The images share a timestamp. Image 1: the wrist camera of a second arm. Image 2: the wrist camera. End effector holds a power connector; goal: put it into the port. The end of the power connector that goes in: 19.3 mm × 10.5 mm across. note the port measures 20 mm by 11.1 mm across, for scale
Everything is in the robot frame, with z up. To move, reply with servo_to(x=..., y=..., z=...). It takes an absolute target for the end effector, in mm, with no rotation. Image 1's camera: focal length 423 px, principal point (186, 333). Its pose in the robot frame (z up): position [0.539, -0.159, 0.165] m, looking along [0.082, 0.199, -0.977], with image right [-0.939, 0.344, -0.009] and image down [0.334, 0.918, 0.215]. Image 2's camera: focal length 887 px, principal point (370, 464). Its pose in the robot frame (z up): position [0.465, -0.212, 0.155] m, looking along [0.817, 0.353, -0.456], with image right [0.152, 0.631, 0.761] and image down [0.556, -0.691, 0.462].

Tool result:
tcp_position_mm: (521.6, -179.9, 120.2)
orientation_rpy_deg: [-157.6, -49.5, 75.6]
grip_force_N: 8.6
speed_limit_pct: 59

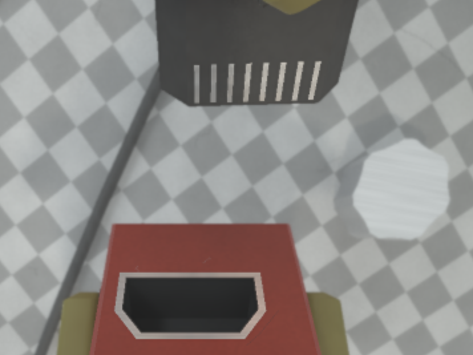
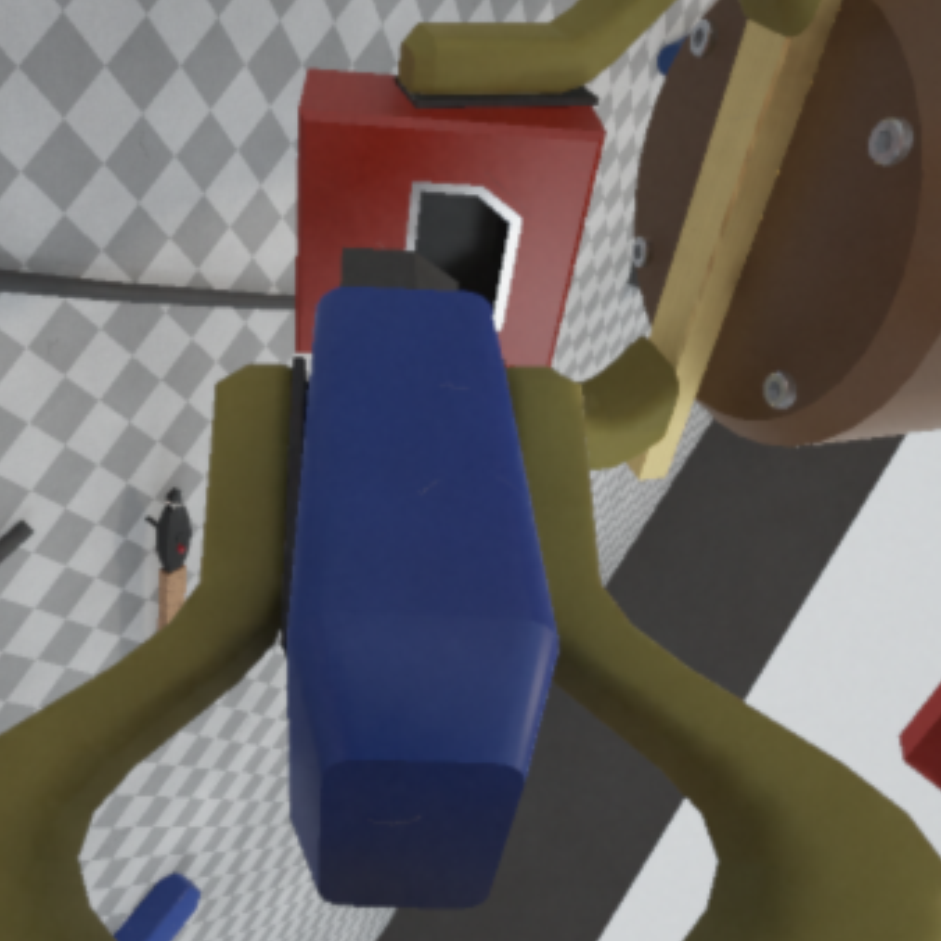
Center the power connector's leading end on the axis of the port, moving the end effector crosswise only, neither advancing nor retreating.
servo_to(x=529.2, y=-177.0, z=126.8)
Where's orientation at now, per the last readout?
[-157.6, -49.5, 75.6]
